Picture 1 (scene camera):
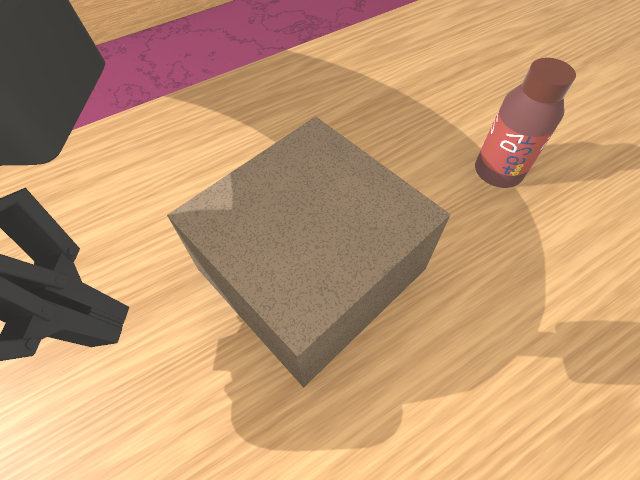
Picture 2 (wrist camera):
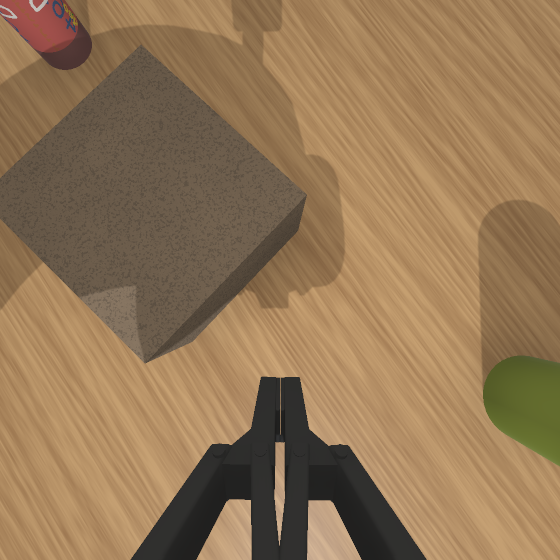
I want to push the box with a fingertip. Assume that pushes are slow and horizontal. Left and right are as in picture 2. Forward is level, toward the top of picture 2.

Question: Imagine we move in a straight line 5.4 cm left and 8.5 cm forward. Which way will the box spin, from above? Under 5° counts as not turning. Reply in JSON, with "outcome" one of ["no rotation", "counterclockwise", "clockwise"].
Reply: {"outcome": "no rotation"}

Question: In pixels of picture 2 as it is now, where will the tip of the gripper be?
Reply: [179, 230]
